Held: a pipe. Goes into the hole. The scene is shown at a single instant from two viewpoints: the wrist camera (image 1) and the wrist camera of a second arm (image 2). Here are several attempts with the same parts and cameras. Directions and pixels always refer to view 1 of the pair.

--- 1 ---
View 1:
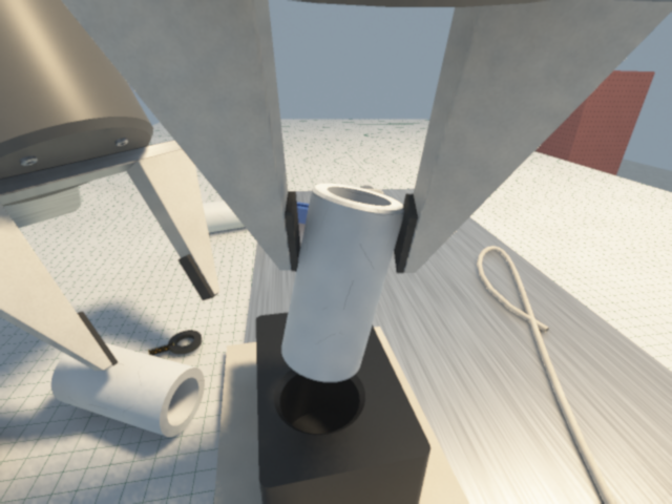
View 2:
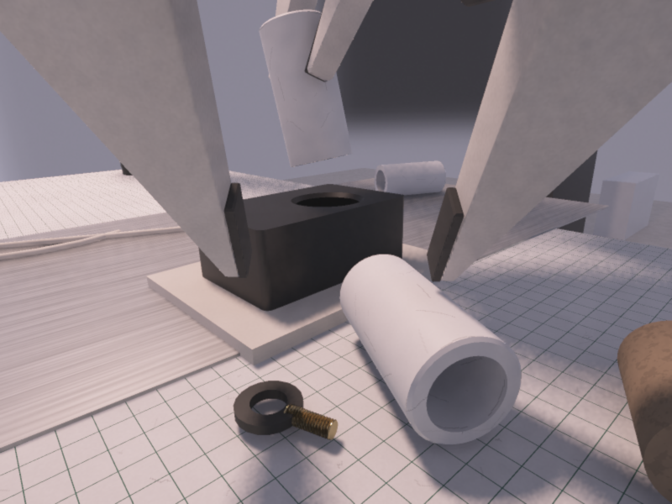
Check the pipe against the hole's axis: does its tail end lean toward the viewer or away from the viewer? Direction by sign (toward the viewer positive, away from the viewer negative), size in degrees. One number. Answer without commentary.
-6
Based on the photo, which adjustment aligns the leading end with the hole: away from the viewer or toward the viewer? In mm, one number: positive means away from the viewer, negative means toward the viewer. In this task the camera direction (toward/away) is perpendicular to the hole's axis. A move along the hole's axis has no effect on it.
-2
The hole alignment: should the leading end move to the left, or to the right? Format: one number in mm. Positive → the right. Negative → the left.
-1

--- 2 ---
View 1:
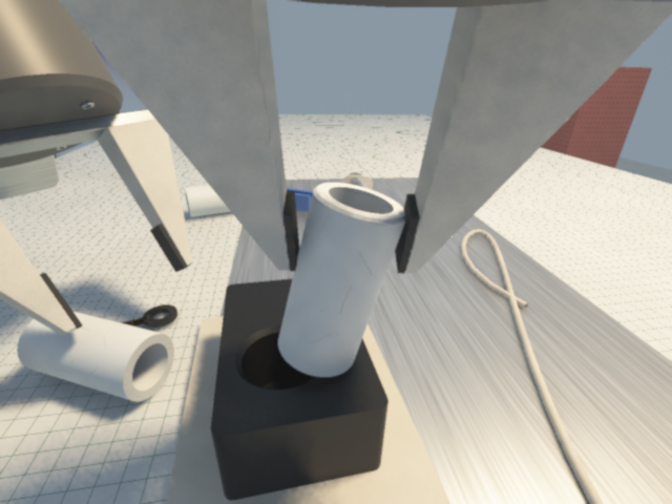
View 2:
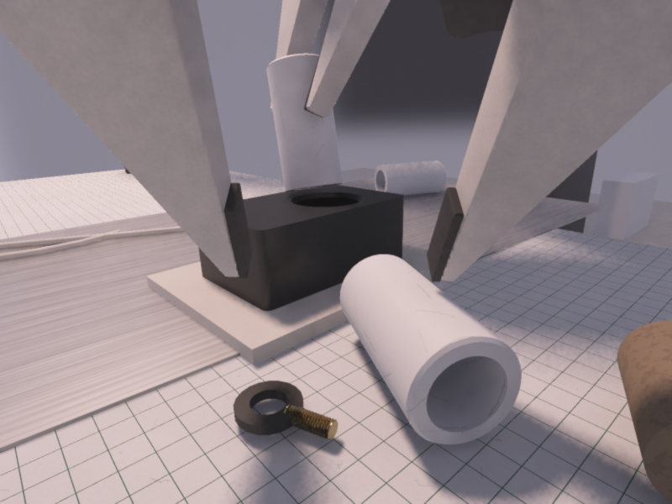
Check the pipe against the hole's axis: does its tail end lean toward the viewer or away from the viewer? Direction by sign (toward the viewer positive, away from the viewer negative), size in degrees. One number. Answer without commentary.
2
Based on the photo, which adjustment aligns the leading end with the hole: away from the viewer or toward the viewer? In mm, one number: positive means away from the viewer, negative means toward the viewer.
2
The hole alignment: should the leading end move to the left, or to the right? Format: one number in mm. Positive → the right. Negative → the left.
-13

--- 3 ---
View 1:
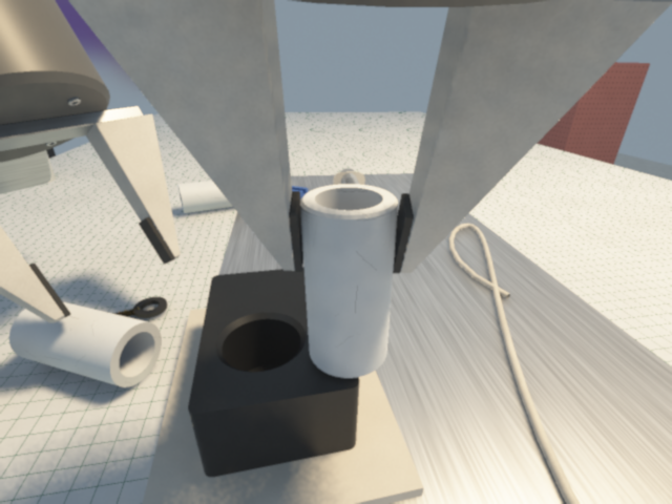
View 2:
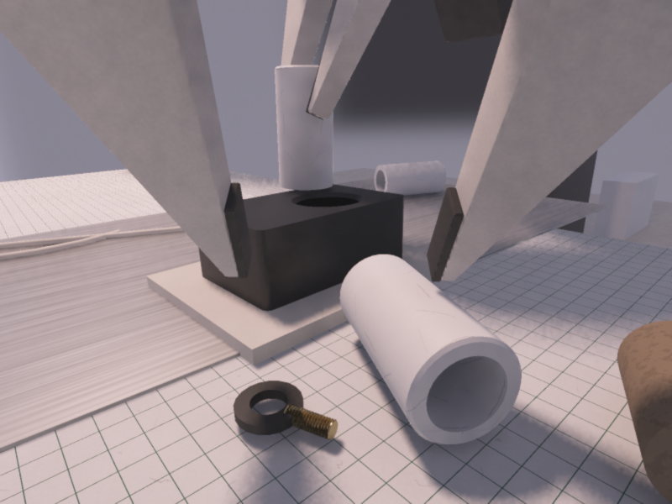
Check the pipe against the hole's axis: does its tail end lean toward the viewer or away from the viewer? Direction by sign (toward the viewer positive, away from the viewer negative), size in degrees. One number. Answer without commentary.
1
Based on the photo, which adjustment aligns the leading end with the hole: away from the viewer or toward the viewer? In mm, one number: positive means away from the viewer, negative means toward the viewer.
10
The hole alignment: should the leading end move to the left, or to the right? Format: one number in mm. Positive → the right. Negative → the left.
-32

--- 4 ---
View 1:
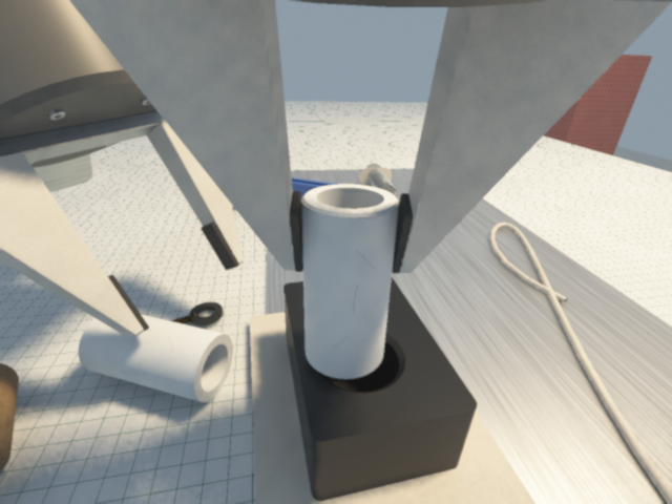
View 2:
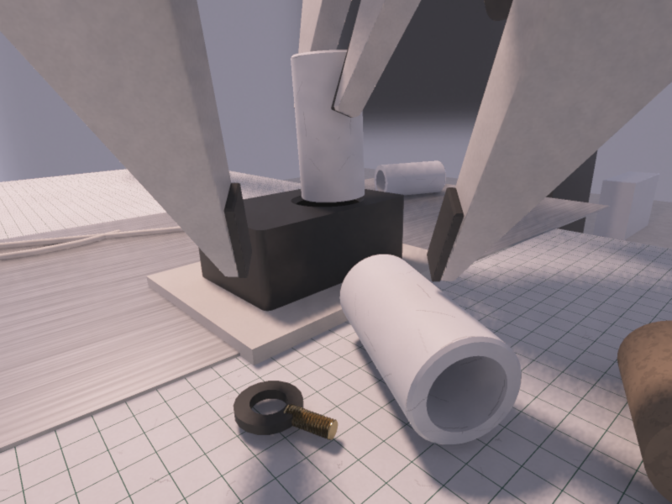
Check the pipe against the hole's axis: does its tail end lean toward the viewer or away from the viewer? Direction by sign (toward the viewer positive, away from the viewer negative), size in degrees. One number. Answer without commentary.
-2
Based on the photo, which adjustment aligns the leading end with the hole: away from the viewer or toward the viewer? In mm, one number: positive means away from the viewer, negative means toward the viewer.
0
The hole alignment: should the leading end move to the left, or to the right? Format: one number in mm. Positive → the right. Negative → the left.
6

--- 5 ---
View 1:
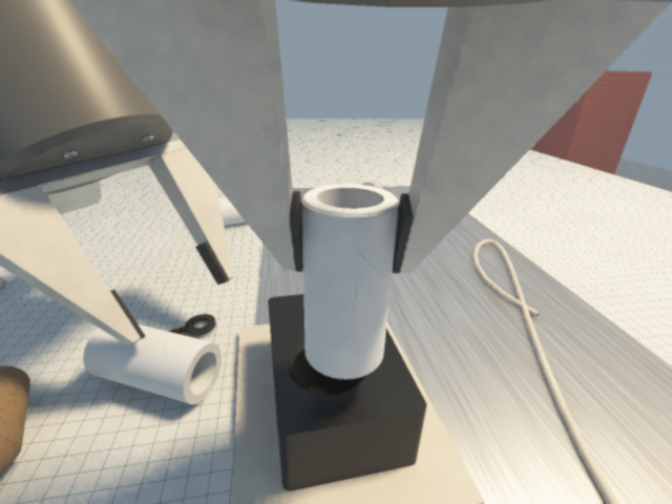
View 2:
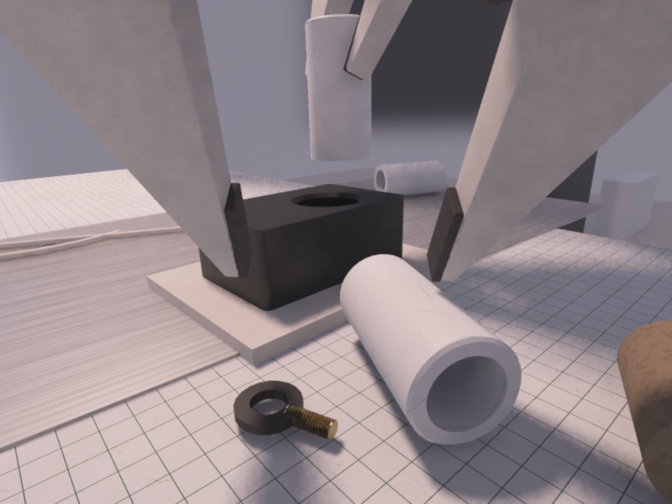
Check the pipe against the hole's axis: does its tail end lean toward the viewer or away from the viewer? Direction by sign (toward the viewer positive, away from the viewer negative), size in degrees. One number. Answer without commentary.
0
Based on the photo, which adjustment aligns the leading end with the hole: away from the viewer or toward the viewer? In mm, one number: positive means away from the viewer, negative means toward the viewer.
11
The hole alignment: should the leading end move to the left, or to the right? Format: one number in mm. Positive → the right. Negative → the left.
-6

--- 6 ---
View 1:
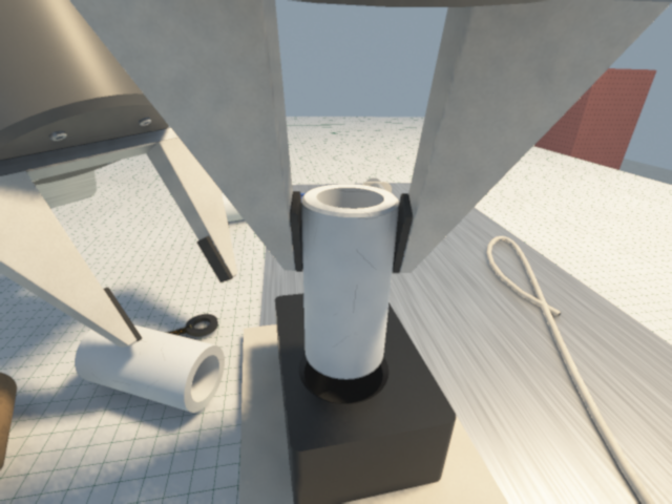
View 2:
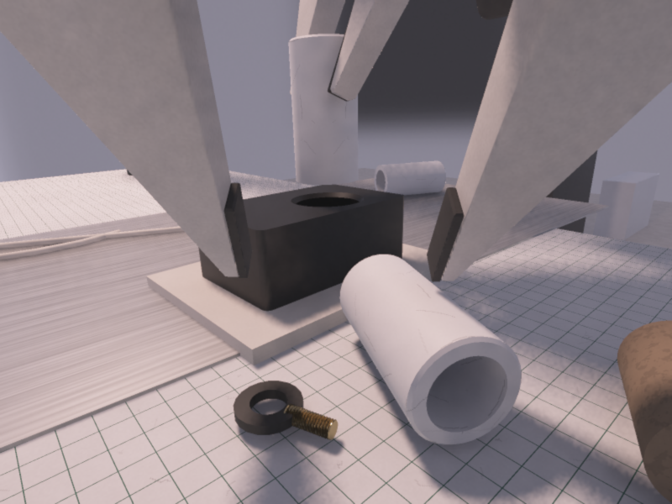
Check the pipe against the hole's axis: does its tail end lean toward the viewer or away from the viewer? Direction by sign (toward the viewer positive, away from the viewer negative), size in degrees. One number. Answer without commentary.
0
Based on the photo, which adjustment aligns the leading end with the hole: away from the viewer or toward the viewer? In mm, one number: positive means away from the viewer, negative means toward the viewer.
0
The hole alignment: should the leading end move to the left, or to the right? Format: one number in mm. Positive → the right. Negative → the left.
0
